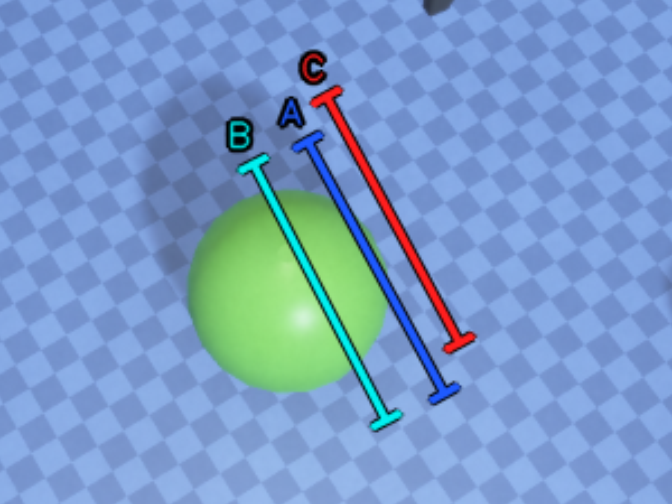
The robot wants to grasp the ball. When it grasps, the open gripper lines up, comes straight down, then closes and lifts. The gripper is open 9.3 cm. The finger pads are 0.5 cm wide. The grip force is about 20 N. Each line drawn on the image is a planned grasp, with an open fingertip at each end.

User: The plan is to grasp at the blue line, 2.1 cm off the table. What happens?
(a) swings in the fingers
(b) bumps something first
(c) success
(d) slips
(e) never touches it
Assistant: d
